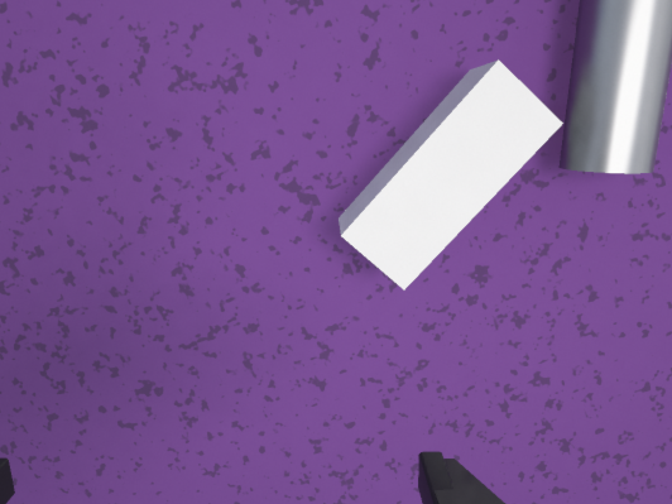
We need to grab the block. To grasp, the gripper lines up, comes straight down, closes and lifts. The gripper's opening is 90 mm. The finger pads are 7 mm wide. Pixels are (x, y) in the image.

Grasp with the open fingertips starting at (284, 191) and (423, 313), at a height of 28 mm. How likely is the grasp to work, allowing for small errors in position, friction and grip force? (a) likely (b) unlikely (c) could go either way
c
